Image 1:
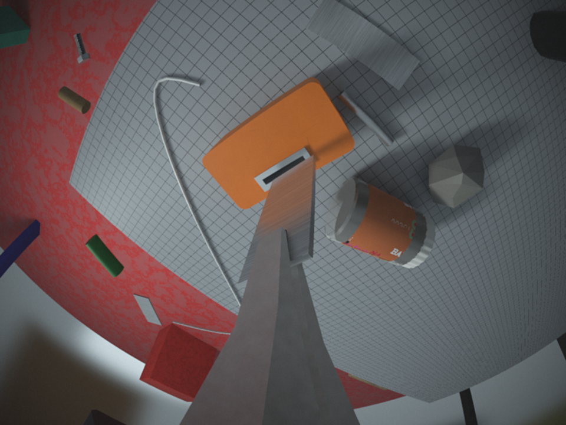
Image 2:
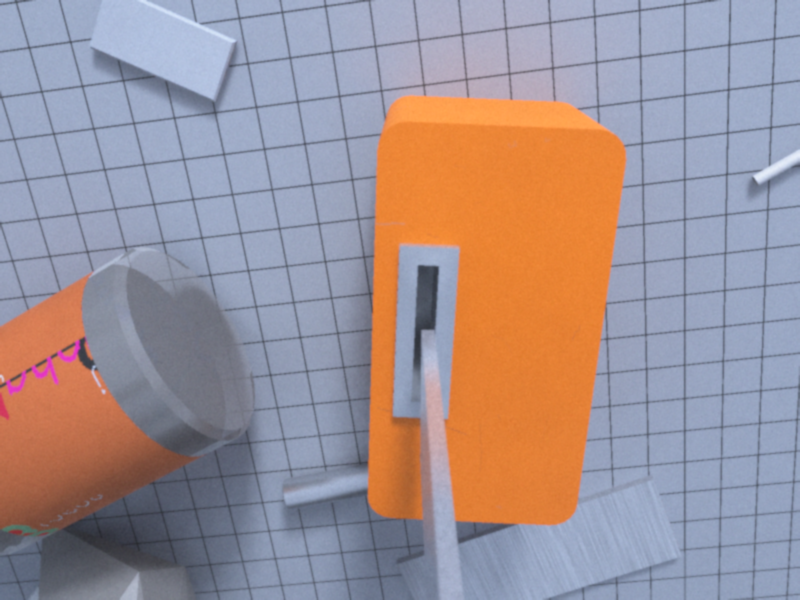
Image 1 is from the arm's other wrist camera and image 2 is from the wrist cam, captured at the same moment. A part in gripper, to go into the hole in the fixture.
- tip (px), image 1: [293, 169]
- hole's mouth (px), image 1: [283, 170]
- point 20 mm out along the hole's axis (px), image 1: [280, 183]
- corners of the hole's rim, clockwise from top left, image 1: [262, 179], [302, 155], [306, 161], [266, 184]
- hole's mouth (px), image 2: [424, 336]
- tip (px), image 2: [427, 397]
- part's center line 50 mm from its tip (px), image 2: [437, 541]
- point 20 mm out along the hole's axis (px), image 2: [425, 375]
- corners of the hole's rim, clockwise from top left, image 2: [417, 264], [439, 265], [431, 402], [411, 401]
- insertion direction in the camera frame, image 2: [0.02, -0.36, 0.93]
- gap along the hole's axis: 11 mm
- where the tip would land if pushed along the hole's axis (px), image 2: [426, 374]
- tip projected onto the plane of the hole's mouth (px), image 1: [294, 162]

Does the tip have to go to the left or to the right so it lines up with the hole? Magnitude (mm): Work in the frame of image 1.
left, 6 mm

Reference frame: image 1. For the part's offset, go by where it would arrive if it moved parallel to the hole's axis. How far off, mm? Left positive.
-6 mm

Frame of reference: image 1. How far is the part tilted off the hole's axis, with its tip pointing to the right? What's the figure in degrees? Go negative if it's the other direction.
1

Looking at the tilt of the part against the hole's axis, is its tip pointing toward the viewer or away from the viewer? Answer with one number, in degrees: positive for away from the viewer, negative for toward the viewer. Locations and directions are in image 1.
0

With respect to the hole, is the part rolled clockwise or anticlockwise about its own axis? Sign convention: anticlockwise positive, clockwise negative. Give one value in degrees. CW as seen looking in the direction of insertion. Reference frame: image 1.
2

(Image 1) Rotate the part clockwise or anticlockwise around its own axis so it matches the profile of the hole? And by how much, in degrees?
clockwise, 2°

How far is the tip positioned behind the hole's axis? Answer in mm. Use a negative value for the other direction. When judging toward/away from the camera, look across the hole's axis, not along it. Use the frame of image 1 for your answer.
-7

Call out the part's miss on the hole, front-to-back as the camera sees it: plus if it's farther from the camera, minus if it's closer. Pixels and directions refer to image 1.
-7 mm
